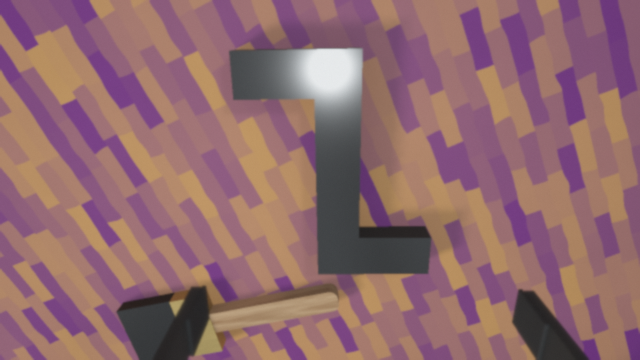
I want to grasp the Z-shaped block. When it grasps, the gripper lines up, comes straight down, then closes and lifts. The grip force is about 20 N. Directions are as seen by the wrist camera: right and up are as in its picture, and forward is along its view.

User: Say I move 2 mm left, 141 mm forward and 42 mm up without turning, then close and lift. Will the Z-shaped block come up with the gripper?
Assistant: No

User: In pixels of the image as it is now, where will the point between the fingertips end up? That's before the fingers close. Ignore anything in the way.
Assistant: (336, 172)

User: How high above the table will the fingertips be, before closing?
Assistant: 23 mm

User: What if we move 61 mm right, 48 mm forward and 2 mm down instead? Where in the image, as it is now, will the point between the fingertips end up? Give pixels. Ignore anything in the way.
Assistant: (492, 273)
